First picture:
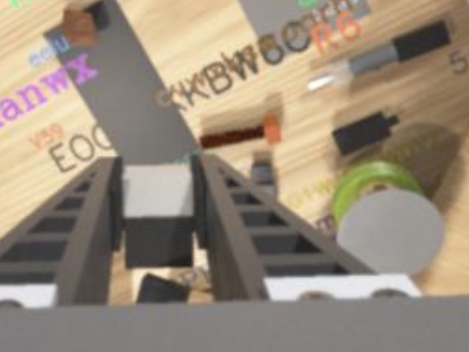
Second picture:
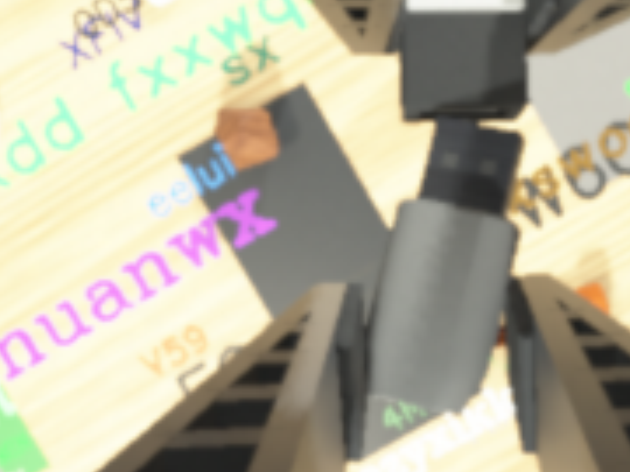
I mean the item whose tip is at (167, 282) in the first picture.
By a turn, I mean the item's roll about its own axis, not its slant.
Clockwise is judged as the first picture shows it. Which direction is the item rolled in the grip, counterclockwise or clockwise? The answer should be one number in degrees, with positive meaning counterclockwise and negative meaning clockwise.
-12
